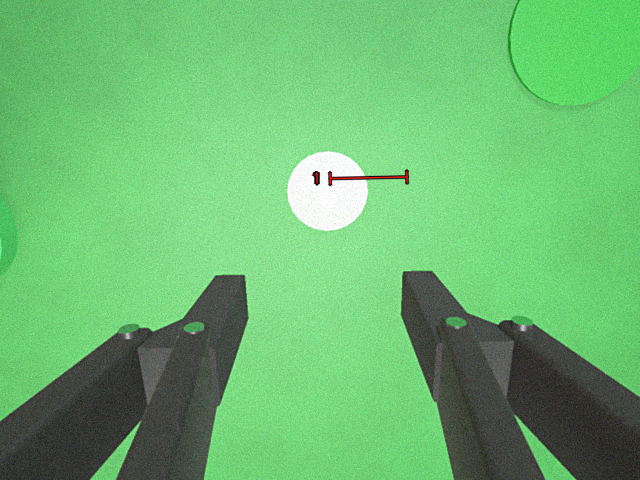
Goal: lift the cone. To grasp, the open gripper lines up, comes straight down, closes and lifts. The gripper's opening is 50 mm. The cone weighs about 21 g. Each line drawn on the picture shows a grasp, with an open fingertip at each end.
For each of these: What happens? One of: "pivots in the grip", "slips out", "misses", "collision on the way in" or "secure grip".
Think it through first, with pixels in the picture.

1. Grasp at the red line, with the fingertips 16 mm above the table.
Open fingertips: (330, 178) and (406, 176)
Way in: a finger hits the cone at (330, 192).
Answer: collision on the way in
